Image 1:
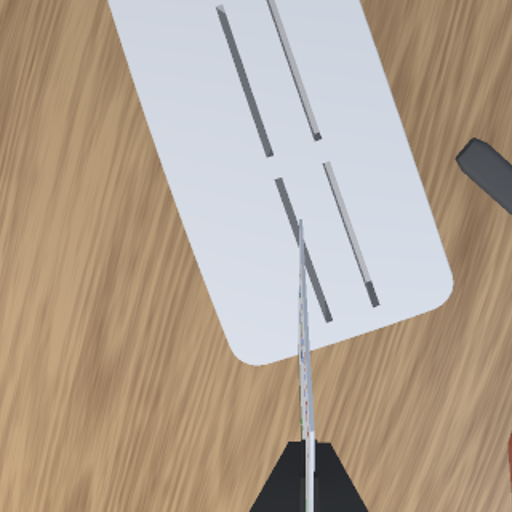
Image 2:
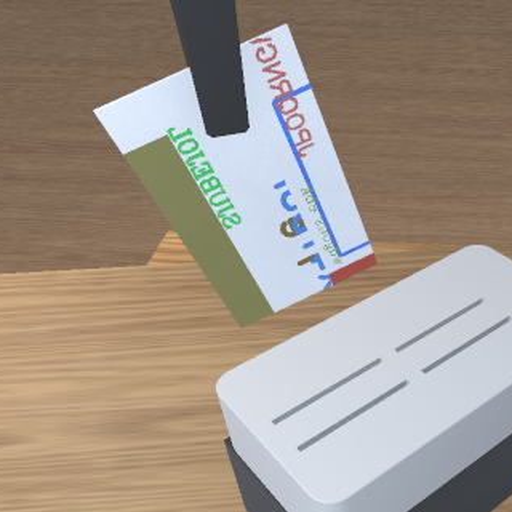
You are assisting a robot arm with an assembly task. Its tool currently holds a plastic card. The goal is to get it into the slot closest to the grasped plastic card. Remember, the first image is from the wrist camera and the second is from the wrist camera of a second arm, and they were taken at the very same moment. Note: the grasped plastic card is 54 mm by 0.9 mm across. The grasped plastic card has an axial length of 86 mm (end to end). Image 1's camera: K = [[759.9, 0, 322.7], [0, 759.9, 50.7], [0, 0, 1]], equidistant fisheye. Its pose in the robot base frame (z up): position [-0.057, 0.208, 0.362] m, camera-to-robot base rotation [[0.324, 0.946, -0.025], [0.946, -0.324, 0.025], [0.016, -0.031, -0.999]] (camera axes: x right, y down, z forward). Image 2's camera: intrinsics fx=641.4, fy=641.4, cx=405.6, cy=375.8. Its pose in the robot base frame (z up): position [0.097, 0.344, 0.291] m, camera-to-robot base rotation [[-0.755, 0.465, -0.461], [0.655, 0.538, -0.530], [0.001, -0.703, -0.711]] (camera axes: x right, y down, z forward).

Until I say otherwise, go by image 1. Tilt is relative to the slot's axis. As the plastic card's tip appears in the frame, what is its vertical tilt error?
Tip tilted up
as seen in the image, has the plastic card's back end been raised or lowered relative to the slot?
it's been lowered.
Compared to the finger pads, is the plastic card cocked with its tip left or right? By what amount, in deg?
Left, 2 deg
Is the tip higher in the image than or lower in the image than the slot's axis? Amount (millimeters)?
Lower, 3 mm
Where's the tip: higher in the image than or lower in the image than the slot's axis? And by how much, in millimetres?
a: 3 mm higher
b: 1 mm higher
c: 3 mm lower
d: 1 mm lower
c
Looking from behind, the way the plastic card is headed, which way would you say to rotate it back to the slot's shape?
Counterclockwise.
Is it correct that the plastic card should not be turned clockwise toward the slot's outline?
Yes
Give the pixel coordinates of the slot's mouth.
(304, 251)
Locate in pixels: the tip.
(300, 300)
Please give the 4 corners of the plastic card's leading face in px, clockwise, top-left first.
(299, 223), (302, 223), (301, 369), (298, 369)
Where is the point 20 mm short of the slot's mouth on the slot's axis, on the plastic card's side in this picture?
(303, 265)
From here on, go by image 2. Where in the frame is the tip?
(309, 295)
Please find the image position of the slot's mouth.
(329, 389)
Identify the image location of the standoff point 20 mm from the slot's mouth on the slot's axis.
(325, 354)
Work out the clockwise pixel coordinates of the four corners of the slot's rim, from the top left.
(270, 421), (379, 357), (383, 360), (274, 425)
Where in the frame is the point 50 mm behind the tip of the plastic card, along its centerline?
(250, 181)
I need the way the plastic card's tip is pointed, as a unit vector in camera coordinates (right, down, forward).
[0.24, 0.58, 0.78]
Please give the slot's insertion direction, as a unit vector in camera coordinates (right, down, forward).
[0.00, 0.70, 0.71]
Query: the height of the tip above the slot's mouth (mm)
50 mm
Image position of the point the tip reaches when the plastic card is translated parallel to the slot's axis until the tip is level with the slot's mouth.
(322, 390)
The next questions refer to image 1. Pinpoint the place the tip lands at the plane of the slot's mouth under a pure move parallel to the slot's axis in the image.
(302, 260)
